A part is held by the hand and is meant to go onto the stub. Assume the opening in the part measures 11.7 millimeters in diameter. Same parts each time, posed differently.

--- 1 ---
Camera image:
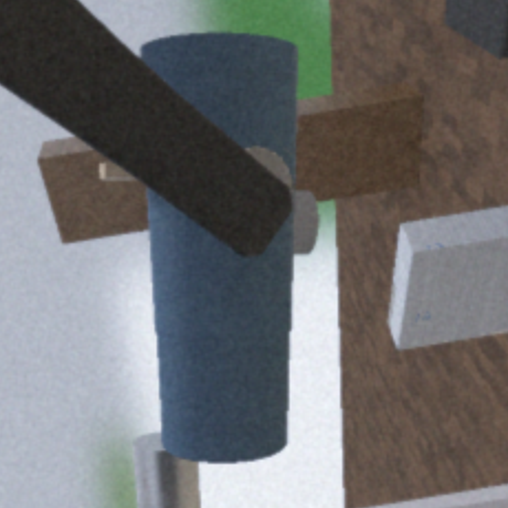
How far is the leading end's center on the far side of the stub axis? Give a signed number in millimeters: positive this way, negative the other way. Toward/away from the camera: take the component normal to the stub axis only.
-7.6
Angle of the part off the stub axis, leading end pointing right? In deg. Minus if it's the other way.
-1
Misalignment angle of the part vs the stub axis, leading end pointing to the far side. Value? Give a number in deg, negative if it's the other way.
0
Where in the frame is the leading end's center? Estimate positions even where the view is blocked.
(225, 443)
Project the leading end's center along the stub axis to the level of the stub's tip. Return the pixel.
(225, 452)

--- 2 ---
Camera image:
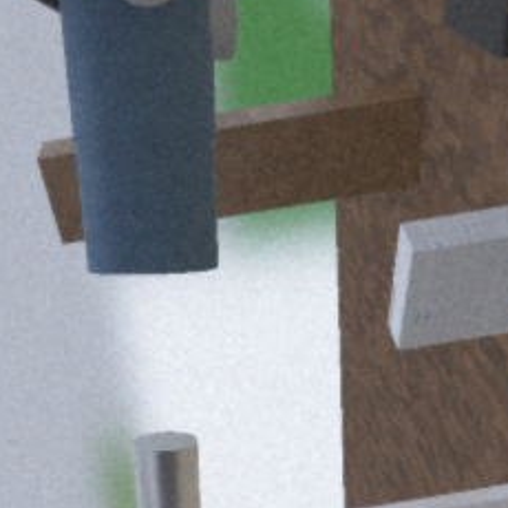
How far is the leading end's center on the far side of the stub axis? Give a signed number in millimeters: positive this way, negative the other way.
0.0
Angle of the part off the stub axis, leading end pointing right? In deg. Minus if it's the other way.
0
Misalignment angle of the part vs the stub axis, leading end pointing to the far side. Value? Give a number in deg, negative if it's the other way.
0
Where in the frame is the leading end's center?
(154, 269)
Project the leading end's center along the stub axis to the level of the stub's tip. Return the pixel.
(165, 440)
